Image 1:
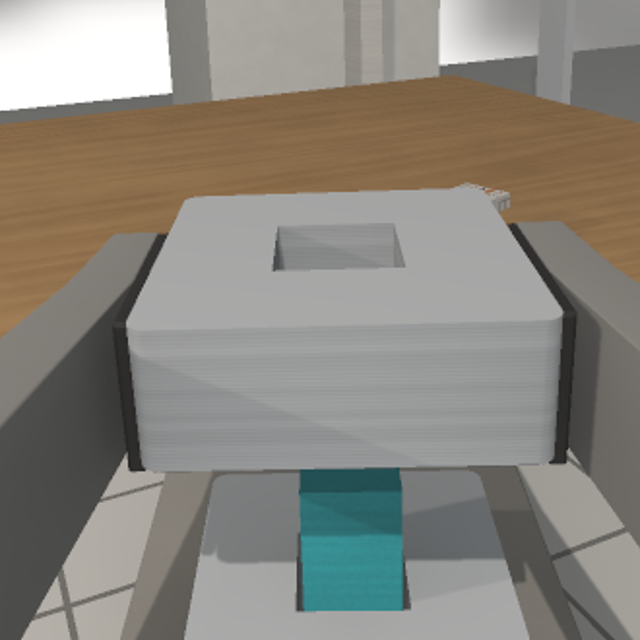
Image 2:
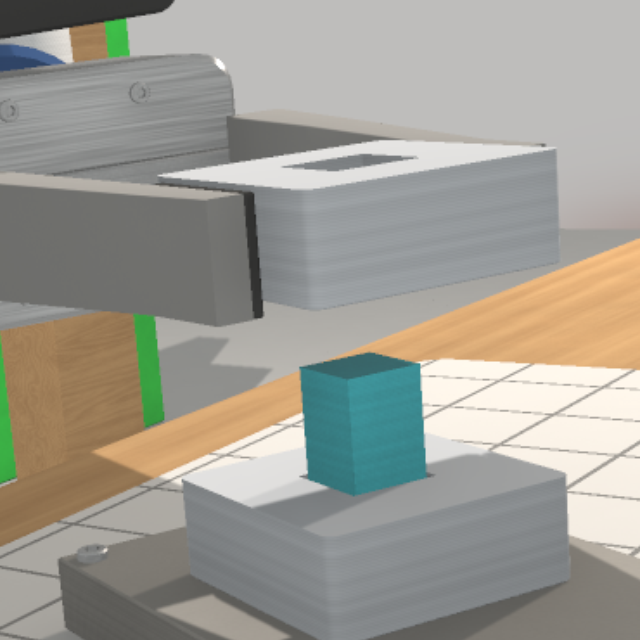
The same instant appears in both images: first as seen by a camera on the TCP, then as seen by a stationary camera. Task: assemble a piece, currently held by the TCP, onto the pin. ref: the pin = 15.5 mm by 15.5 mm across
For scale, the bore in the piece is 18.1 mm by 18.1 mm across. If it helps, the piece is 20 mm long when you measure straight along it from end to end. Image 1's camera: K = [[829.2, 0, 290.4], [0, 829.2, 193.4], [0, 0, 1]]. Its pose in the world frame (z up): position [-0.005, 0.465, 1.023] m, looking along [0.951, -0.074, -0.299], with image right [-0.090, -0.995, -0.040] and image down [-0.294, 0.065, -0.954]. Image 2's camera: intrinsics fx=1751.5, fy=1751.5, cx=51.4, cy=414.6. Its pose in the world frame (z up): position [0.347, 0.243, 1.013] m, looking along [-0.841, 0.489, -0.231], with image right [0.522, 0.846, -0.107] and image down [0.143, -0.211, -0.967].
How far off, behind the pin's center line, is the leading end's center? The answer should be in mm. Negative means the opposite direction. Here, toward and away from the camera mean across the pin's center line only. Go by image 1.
-0.3

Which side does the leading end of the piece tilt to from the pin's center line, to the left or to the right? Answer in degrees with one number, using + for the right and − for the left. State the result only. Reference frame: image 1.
0.1

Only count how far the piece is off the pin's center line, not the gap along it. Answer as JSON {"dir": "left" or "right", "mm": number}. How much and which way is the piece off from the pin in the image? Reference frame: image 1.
{"dir": "left", "mm": 1.0}

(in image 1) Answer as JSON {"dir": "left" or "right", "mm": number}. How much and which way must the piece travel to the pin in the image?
{"dir": "right", "mm": 1.0}

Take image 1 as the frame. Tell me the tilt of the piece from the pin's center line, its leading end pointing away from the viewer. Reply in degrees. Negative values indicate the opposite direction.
0.0
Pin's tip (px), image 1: (348, 460)
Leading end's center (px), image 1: (340, 365)
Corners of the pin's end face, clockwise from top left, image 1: (300, 433), (393, 431), (402, 491), (299, 493)
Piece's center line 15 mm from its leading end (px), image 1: (337, 274)
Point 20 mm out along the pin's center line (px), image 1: (346, 347)
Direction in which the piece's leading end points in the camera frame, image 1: [0.04, 0.95, 0.30]
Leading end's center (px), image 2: (356, 271)
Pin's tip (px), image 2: (359, 365)
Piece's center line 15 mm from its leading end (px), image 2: (350, 188)
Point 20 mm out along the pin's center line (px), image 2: (351, 256)
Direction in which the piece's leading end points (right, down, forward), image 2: [0.11, 0.97, 0.23]
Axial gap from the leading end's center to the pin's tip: 17.1 mm
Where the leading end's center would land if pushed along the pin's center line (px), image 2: (362, 364)
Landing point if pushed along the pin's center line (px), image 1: (342, 461)

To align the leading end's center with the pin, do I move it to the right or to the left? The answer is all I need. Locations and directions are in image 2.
Left
